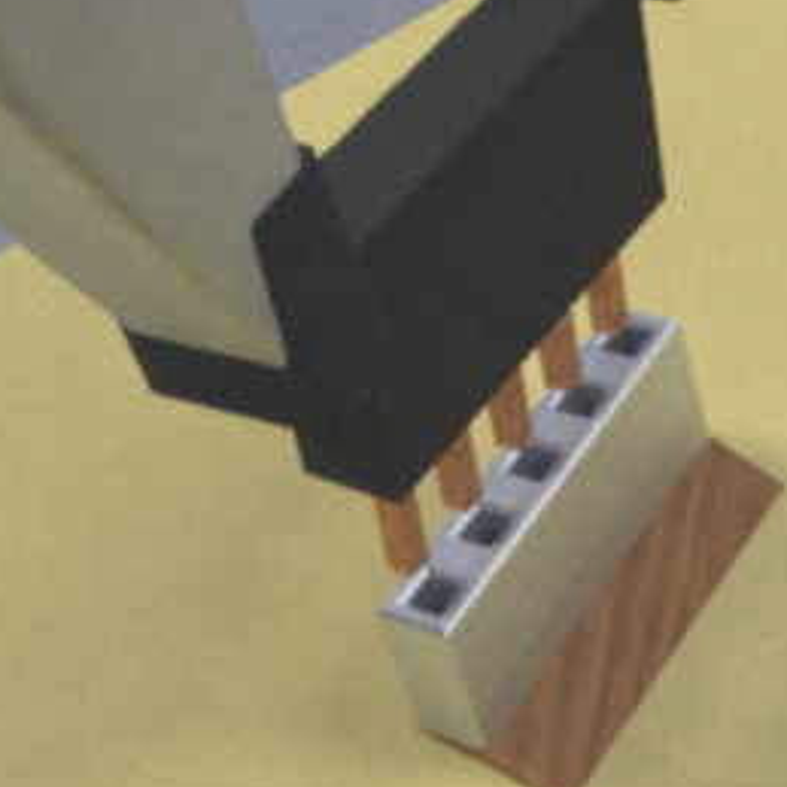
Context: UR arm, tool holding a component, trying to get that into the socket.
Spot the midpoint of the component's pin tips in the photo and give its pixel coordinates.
[514, 440]
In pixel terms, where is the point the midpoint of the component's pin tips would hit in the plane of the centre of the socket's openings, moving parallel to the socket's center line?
[522, 466]
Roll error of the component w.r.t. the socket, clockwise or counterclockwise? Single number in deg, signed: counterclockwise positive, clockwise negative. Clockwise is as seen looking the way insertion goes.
0
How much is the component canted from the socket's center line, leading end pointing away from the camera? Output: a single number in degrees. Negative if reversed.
0
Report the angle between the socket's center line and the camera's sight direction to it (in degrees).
48 degrees
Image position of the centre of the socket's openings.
[532, 458]
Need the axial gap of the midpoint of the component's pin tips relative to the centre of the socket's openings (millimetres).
3.1 mm
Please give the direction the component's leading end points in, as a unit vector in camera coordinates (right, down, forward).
[0.14, 0.76, 0.63]
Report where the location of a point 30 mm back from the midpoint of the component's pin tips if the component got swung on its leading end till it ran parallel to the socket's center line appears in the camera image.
[425, 160]
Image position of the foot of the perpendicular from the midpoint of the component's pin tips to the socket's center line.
[524, 432]
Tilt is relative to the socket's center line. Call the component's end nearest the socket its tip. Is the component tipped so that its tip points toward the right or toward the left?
Its tip points toward the left.
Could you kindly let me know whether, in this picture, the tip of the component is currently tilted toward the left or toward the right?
The tip is tilted toward the left.
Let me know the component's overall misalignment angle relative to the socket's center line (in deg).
5 degrees
